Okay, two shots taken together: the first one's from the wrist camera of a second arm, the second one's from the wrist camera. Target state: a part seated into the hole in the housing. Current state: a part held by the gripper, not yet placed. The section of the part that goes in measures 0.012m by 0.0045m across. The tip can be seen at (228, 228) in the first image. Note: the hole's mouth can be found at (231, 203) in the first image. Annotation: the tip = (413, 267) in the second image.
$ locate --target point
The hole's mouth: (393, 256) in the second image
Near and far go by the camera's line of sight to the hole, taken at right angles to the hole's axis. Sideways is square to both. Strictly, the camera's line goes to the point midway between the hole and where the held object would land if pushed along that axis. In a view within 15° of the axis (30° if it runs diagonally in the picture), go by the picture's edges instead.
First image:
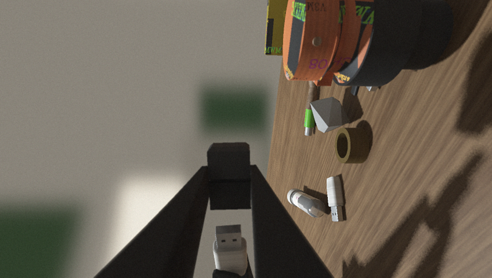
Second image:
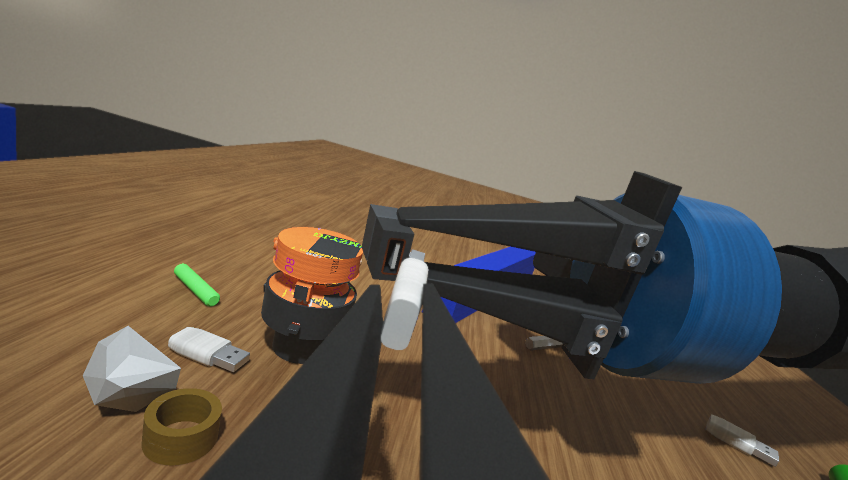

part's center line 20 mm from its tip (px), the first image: (230, 253)
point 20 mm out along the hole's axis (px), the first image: (232, 241)
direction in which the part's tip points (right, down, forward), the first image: [-0.02, -0.83, -0.55]
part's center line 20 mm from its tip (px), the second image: (406, 295)
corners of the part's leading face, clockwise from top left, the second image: (411, 248), (425, 253), (415, 285), (401, 281)
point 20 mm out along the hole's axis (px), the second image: (407, 285)
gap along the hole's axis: 10.5 mm
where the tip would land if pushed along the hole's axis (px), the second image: (405, 253)
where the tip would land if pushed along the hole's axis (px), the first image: (227, 208)
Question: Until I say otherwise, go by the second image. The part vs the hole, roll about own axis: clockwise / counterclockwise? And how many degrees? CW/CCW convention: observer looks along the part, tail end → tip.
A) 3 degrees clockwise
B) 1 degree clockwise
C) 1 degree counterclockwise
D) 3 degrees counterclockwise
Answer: A
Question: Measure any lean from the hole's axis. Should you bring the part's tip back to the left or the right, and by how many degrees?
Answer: The left, 16°
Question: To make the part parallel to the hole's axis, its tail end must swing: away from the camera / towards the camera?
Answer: away
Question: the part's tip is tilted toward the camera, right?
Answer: no
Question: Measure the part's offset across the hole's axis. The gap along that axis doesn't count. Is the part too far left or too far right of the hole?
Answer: right
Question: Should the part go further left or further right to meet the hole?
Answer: left
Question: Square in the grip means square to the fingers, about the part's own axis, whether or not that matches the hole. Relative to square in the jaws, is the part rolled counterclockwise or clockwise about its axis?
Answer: clockwise
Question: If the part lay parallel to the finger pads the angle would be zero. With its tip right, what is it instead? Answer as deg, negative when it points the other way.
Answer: +4
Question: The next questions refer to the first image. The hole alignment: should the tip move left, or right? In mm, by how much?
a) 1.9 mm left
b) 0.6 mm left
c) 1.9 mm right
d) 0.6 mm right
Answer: c
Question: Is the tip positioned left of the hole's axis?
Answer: yes
